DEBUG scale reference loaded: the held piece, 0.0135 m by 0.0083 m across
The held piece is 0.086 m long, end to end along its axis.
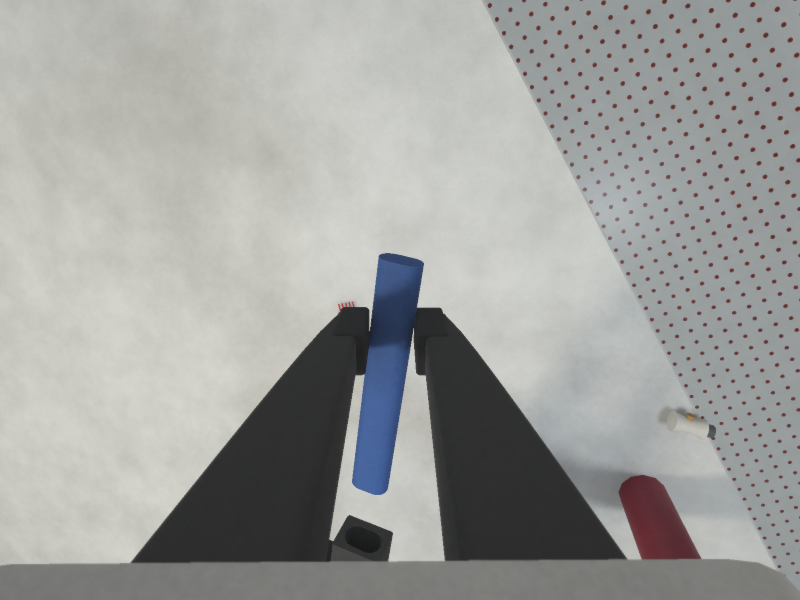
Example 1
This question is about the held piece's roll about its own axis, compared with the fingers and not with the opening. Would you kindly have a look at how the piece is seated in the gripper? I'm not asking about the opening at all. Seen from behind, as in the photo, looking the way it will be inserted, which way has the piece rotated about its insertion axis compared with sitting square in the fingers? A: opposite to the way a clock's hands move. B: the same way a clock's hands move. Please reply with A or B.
B
